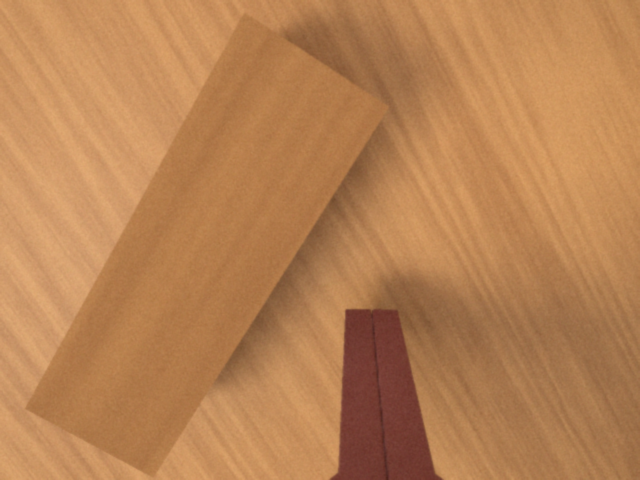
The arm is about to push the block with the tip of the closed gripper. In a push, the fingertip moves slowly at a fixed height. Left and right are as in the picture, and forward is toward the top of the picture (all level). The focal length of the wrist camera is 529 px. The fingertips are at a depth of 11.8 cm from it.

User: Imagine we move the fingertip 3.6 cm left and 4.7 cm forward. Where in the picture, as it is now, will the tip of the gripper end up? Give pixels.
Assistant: (199, 119)

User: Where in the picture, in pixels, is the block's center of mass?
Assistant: (212, 248)

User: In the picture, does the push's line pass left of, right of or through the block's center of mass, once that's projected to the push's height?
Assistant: Right of it

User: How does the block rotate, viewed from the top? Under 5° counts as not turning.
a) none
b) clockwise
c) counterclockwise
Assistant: c

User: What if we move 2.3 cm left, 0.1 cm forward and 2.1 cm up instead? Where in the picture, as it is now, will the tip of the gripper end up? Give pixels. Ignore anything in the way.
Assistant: (256, 374)
